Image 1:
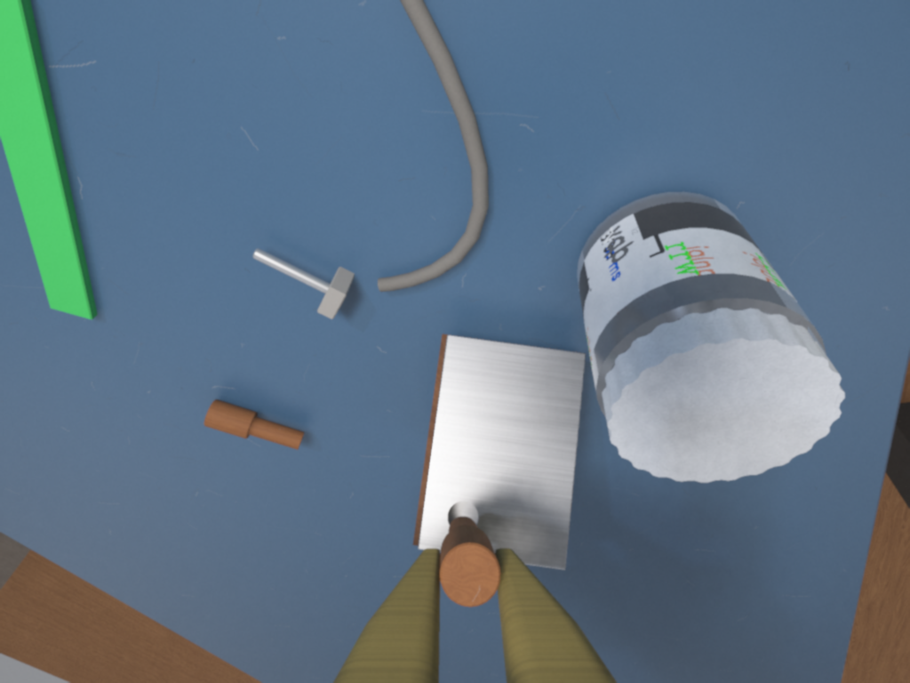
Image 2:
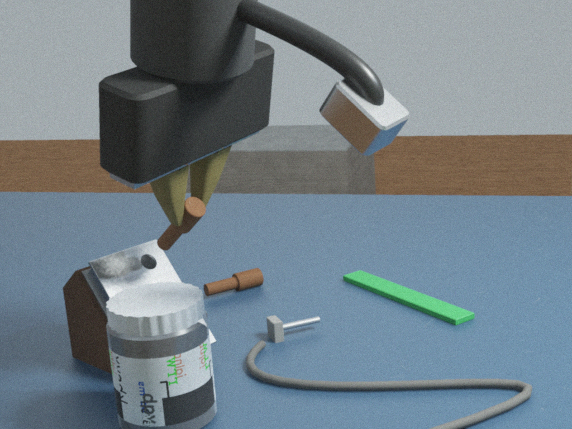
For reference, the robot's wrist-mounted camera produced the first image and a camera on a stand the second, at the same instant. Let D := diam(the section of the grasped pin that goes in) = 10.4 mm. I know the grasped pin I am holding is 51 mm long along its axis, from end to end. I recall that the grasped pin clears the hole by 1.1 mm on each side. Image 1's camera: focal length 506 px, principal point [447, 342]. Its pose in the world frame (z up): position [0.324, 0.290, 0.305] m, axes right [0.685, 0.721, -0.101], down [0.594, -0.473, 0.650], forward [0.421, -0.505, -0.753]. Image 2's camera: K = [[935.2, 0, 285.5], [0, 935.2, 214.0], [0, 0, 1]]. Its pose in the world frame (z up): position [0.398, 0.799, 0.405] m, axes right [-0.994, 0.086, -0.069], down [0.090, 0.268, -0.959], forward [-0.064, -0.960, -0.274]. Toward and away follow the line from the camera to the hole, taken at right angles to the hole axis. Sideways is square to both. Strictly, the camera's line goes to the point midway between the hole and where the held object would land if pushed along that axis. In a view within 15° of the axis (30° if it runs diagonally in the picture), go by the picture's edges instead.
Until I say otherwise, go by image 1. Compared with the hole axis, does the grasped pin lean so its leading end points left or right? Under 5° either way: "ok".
ok
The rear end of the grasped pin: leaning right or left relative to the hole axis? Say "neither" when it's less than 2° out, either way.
neither
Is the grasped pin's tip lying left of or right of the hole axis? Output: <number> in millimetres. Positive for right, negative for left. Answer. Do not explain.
-0.7
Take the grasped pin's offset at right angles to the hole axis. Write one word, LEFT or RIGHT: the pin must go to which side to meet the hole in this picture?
RIGHT
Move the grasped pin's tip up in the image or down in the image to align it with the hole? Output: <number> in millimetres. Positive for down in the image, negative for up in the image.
-0.2
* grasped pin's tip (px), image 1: [463, 531]
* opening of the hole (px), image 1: [462, 517]
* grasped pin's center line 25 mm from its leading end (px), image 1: [466, 549]
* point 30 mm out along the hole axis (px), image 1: [465, 534]
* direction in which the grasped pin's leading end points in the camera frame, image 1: [-0.01, 0.15, 0.99]
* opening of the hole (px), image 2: [148, 261]
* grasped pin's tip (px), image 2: [163, 244]
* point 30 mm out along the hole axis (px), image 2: [166, 241]
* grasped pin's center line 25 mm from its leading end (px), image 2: [179, 226]
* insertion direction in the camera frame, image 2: [-0.51, 0.51, 0.69]
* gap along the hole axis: 24.9 mm
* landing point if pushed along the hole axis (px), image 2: [149, 261]
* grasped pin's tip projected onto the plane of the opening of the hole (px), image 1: [461, 517]
